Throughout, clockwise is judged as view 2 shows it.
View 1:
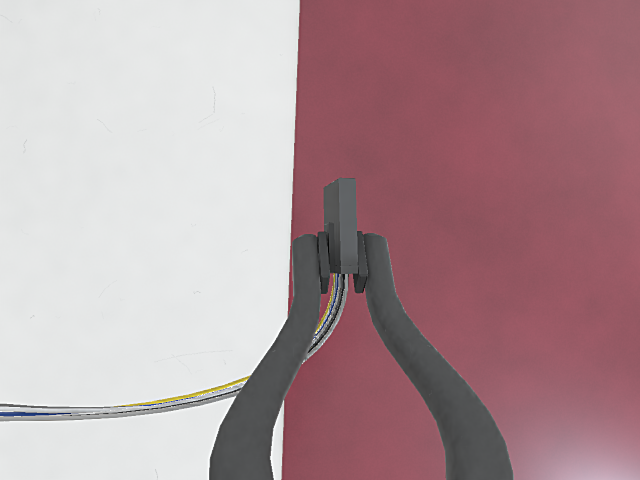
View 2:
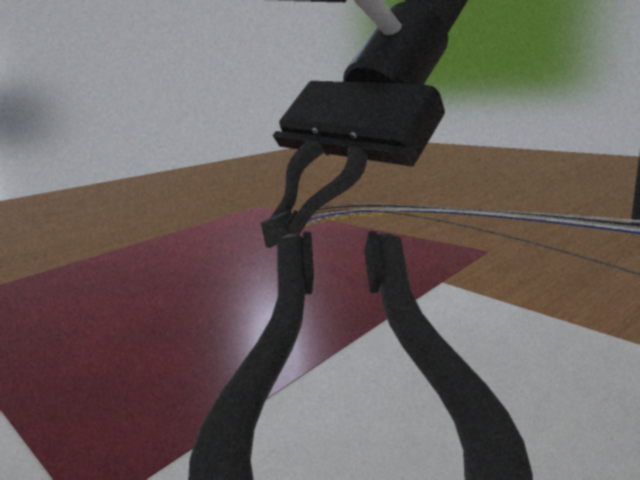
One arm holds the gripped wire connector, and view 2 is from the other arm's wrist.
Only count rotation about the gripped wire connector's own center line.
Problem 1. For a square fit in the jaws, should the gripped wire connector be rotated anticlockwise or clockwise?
Clockwise

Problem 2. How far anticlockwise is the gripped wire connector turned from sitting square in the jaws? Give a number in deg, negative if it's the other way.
8
